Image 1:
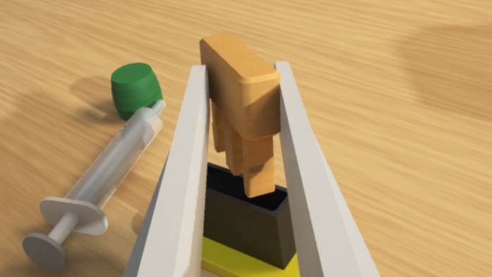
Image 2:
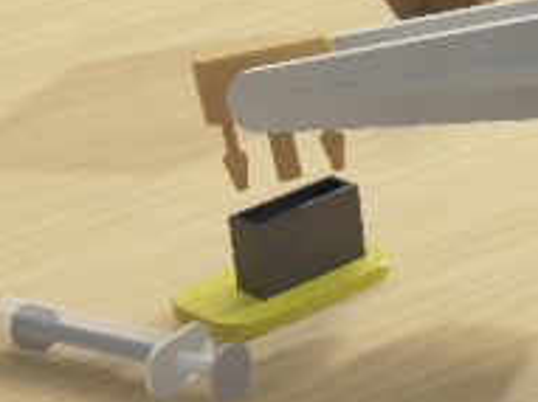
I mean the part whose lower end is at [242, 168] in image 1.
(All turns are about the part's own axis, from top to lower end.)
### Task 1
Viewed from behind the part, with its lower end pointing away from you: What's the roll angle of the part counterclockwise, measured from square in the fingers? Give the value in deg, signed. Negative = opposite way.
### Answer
20
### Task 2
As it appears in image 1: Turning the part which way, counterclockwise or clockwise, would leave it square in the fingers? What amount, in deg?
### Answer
clockwise, 20°
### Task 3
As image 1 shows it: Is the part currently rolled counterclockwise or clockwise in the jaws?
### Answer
counterclockwise
